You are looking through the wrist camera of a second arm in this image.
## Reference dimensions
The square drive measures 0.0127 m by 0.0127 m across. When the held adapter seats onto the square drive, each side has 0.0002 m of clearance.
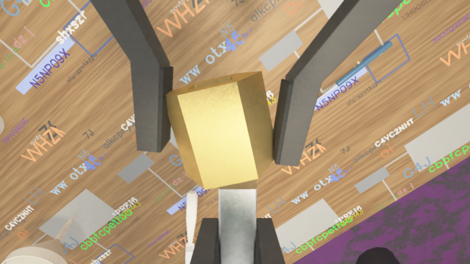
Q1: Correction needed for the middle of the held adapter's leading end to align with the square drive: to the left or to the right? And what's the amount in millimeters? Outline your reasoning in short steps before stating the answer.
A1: Leading end at [231, 165], square drive at [237, 180]
Gap along the axis ≈ 6.1 mm
Pushed straight on, it lands at [231, 182]
Its miss has a component of 5.4 px to the left
Scale that way ≈ 2.94 px/mm
Offset = 5.4 / 2.94 = 1.8 mm
So: 1.8 mm right
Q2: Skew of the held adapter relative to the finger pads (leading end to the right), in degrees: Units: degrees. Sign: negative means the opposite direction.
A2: +19
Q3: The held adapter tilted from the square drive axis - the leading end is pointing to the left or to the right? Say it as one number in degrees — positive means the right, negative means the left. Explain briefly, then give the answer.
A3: Leading end at [231, 165]
20 mm back along its center line: [217, 107]
If it were straight, that would be at [231, 106]
The difference has a component of 14.3 px to the left
At about 3.23 px/mm, that's 14.3 / 3.23 = 4.4 mm
Its rear end leans asin(4.4 / 20) = 13° that way, so its leading end points to the right
So: +13
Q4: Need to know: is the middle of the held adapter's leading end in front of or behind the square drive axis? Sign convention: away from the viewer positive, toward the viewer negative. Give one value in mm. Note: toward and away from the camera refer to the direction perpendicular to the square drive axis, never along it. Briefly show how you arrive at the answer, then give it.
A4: Leading end at [231, 165], square drive at [237, 180]
Gap along the axis ≈ 6.1 mm
Pushed straight on, it lands at [231, 182]
Its miss has a component of 2.2 px toward the viewer
Scale that way ≈ 1.36 px/mm
Offset = 2.2 / 1.36 = 1.6 mm
So: -1.6
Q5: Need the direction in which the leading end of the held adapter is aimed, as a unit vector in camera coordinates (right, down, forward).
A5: [0.22, 0.93, 0.28]
